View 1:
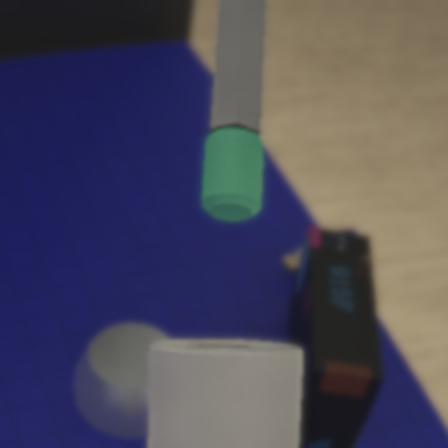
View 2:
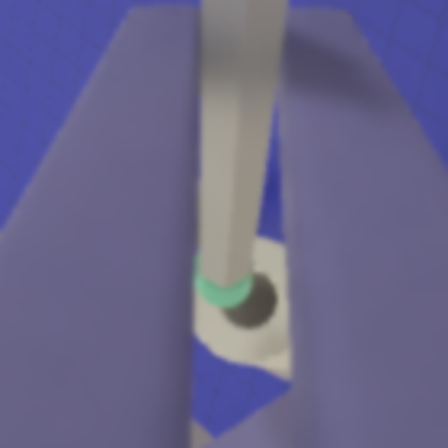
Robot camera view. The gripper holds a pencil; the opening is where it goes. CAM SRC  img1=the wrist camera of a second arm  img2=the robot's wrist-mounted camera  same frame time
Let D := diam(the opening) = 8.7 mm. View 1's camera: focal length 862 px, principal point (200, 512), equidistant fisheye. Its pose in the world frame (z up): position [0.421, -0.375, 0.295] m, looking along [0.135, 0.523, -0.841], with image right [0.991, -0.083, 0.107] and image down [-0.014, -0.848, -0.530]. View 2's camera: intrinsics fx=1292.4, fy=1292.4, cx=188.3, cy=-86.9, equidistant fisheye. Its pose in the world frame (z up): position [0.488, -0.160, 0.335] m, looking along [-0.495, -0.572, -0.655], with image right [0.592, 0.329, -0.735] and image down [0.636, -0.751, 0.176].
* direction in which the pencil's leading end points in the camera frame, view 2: [0.01, 0.52, 0.85]
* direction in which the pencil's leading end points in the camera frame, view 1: [-0.06, 1.00, -0.08]
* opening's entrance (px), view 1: (226, 344)
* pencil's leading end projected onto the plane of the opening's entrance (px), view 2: (257, 295)
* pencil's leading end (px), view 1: (230, 212)
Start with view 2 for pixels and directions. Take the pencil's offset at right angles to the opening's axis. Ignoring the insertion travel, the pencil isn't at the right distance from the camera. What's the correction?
Move it farther from the camera.
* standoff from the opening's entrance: 0.0162 m
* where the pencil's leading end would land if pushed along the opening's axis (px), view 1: (227, 343)
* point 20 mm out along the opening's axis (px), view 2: (205, 284)
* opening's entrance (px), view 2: (248, 299)
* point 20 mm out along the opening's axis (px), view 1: (230, 181)
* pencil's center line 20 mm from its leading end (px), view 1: (238, 77)
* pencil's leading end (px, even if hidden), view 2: (223, 283)
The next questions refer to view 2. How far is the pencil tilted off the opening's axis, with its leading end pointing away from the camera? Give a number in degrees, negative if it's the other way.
14
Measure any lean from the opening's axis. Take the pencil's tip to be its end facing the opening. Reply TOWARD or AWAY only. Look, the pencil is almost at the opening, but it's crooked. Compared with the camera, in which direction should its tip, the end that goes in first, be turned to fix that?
TOWARD
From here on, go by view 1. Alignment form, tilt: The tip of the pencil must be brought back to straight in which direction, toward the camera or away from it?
The tip must be brought back 20° away from the camera.
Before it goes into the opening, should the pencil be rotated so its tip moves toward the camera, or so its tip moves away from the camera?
It should be rotated so its tip moves away from the camera.
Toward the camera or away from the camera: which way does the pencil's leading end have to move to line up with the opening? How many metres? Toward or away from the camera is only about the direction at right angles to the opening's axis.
toward, 0.0014 m
